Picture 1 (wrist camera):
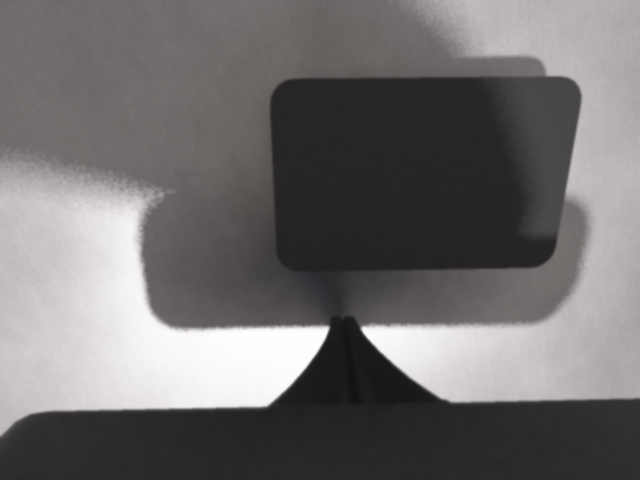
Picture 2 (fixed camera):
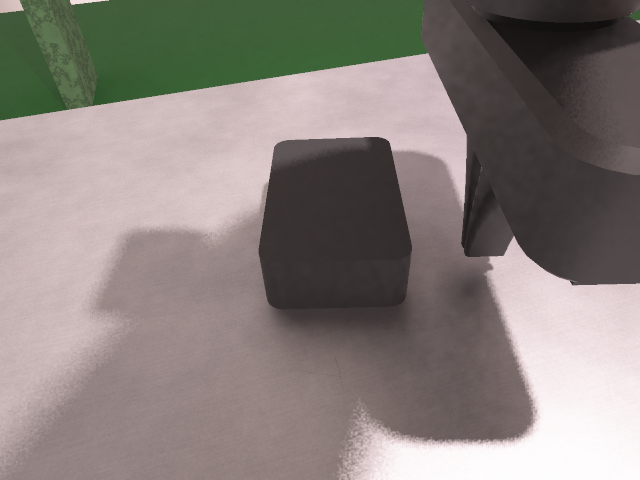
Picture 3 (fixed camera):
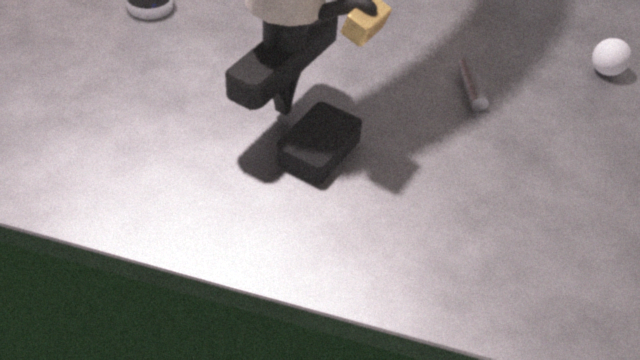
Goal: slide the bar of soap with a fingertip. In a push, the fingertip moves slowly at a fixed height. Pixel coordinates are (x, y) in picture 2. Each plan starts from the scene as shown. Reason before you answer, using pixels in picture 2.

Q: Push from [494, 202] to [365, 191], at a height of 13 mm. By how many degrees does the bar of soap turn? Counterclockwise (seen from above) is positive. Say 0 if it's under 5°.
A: Center of mass: [333, 213]
Looking along the push, its line passes 17 mm right of the center of mass.
Pushing on the right turns it counterclockwise.
Answer: 16

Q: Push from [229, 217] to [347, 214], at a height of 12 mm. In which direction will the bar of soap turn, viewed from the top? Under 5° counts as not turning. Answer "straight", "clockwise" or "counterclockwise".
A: Center of mass: [333, 213]
The line of the push goes through the center of mass.
That leaves almost no lever to turn it.
Answer: straight

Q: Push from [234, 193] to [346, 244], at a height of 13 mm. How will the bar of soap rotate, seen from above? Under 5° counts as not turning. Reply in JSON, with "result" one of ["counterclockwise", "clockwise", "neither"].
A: Center of mass: [333, 213]
Looking along the push, its line passes 14 mm right of the center of mass.
Pushing on the right turns it counterclockwise.
Answer: {"result": "counterclockwise"}
